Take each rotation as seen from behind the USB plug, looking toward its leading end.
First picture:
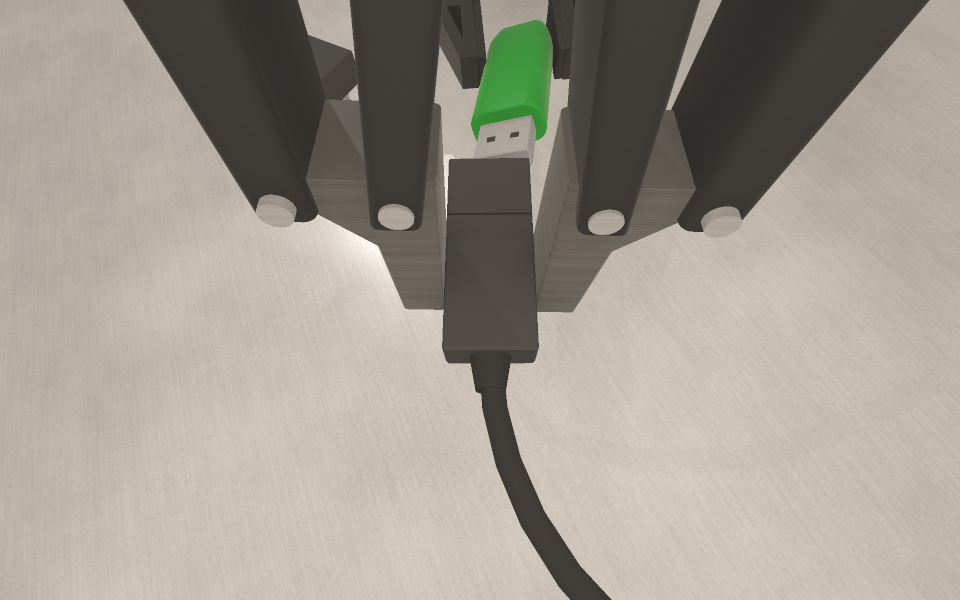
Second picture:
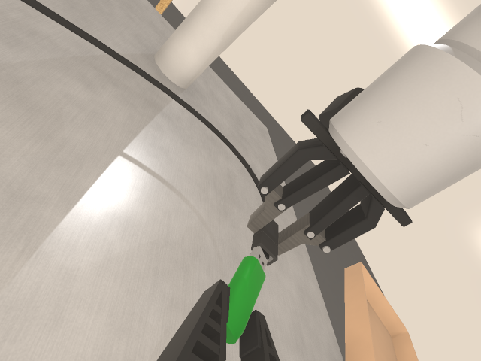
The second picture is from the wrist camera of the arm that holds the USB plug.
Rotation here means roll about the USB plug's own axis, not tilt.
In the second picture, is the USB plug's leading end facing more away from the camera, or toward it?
Away
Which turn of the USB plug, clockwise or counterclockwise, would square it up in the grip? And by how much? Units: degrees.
Counterclockwise, 15 degrees
